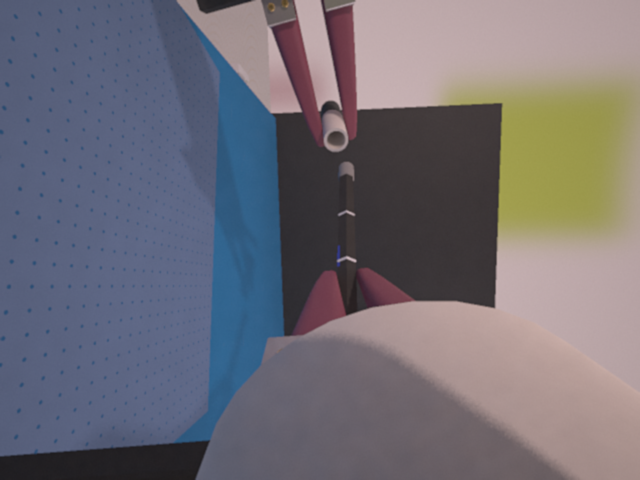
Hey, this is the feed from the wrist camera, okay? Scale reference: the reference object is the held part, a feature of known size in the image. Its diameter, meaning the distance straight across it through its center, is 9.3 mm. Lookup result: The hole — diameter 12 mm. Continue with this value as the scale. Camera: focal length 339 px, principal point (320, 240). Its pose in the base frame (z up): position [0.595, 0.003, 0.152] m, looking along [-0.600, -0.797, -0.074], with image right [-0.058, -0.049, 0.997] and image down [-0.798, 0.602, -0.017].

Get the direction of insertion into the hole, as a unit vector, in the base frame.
[0.00, -1.00, -0.08]
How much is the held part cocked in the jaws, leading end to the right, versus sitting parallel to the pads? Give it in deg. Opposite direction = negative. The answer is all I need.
6
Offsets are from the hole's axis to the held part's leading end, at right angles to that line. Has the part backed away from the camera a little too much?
Yes
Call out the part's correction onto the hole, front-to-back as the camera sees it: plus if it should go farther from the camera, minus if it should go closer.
-14.3 mm
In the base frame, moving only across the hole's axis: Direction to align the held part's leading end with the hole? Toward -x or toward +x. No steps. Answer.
+x
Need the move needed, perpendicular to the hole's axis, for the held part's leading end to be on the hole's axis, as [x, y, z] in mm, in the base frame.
[13.6, 0.4, -5.1]
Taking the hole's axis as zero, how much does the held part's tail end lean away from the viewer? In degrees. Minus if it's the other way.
4
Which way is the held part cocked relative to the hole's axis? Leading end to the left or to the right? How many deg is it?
Right, 6 degrees
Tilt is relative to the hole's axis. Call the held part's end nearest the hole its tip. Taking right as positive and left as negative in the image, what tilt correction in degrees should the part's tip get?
-6°
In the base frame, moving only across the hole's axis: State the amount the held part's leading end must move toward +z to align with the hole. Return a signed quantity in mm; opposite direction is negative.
-5.1
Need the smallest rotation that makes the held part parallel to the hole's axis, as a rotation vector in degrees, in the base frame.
[5, 0, -5]
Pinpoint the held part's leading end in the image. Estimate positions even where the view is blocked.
(346, 167)
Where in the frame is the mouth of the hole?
(336, 140)
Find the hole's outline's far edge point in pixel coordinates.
(337, 148)
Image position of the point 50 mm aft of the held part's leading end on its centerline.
(346, 216)
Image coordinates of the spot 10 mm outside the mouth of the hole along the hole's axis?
(337, 146)
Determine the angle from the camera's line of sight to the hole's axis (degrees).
21 degrees
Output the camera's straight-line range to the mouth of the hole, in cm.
22.5 cm
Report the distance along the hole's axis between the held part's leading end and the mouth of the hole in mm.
12.4 mm
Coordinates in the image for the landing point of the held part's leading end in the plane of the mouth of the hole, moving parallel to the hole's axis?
(344, 159)
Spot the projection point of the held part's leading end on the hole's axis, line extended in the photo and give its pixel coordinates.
(337, 147)
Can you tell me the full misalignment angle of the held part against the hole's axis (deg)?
7 degrees
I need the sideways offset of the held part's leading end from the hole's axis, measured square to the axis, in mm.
14.5 mm
